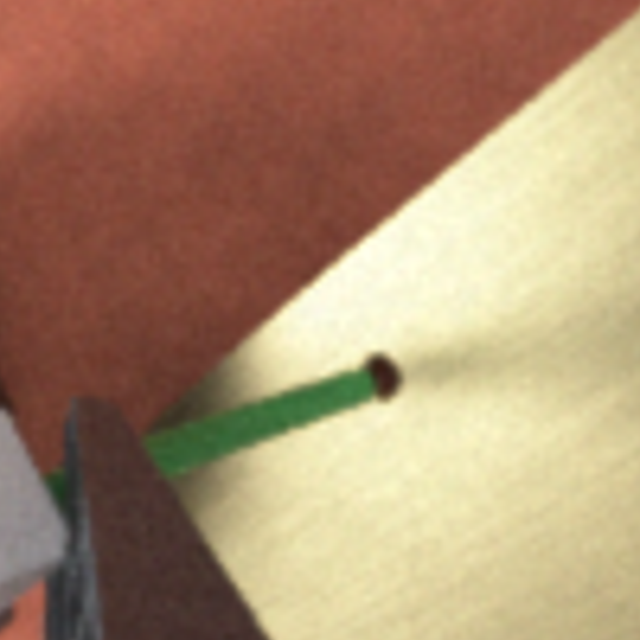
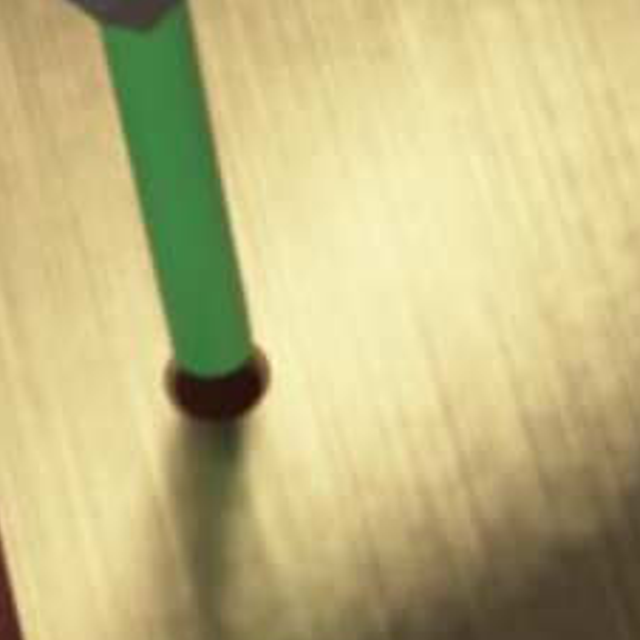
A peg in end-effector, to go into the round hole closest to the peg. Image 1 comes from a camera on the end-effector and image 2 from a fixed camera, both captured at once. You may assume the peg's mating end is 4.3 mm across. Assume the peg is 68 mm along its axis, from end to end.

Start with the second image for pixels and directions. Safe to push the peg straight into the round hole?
Yes. It's lined up and straight, so guide it straight in.
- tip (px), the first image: (358, 386)
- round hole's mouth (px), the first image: (380, 377)
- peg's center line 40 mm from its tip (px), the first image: (86, 483)
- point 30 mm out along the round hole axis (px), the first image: (188, 446)
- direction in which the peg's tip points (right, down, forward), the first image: [0.76, -0.24, 0.60]
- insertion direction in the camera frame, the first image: [0.76, -0.24, 0.60]
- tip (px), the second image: (212, 340)
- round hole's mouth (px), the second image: (217, 377)
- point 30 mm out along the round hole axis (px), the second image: (144, 28)
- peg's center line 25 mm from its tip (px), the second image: (150, 46)
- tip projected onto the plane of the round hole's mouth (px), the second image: (220, 379)
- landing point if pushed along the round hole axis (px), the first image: (380, 378)
